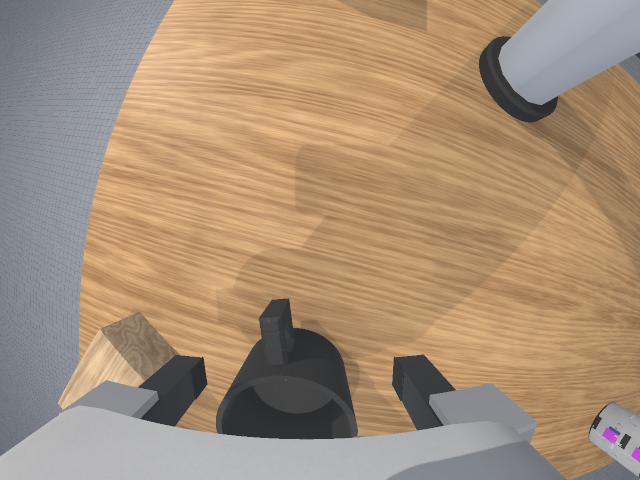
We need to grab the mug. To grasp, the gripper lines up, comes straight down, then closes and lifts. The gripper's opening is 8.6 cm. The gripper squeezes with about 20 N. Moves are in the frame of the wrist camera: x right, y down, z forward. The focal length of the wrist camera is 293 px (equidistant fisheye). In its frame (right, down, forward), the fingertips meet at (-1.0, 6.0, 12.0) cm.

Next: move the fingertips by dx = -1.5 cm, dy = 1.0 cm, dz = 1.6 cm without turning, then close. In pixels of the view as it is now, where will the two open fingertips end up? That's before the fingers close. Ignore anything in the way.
(192, 372) and (354, 376)

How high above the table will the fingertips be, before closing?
8.0 cm

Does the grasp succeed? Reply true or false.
false
